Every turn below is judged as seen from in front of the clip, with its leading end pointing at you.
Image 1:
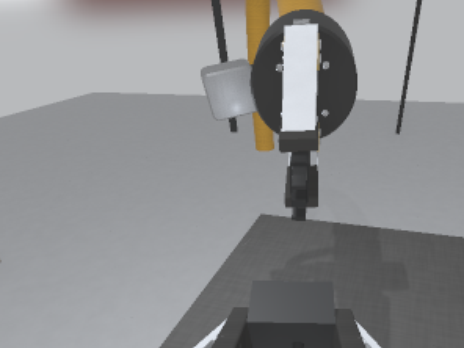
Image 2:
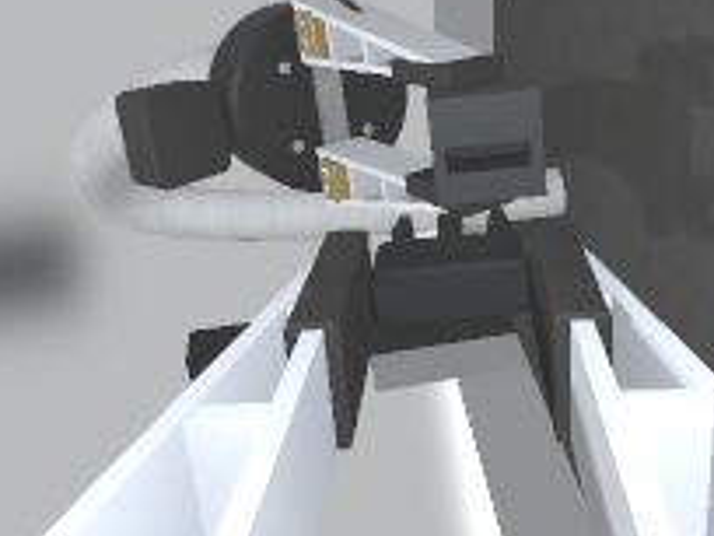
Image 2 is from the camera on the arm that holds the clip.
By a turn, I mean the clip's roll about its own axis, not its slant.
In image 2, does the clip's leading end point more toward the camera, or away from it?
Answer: away
